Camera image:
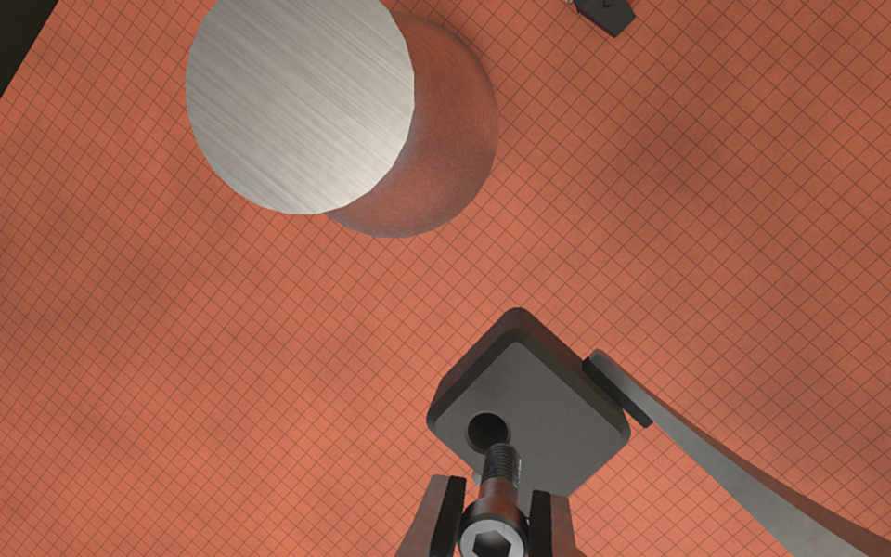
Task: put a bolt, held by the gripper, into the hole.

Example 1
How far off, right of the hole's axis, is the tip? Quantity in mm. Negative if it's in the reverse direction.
3.1
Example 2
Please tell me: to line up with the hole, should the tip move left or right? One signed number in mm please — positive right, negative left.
-3.1
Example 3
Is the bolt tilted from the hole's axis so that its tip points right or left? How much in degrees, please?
right, 1.4 degrees
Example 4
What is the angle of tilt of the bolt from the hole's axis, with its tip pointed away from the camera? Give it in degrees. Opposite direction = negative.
-2.5
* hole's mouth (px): x=487, y=433
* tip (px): x=502, y=457
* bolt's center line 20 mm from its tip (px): x=493, y=536
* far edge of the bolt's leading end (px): x=501, y=473
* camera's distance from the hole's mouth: 10.8 cm
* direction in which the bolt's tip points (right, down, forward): [0.16, -0.22, 0.96]
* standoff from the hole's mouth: 8.5 mm
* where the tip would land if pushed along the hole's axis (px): x=504, y=435
